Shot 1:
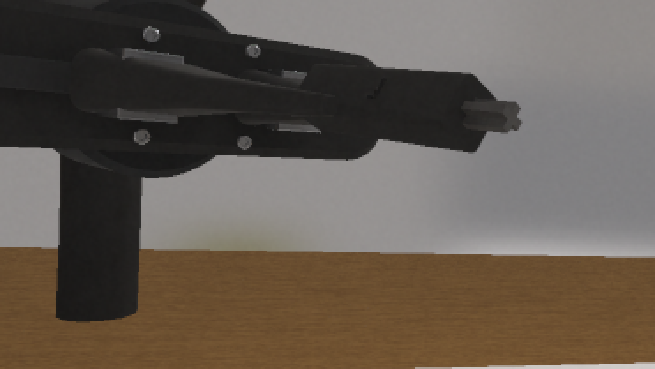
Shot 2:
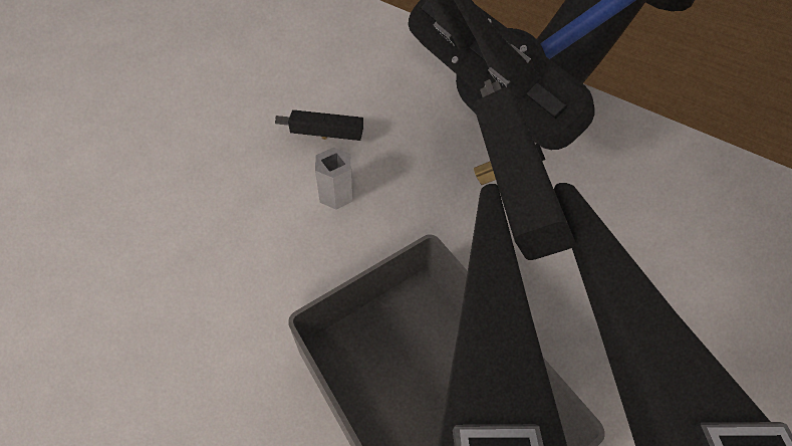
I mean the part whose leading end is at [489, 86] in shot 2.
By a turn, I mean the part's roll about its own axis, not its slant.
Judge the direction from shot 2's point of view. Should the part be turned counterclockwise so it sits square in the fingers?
no

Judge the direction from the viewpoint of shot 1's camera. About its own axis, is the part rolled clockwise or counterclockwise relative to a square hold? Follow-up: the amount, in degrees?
30° clockwise

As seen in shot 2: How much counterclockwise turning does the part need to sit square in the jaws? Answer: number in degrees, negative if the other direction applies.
-30
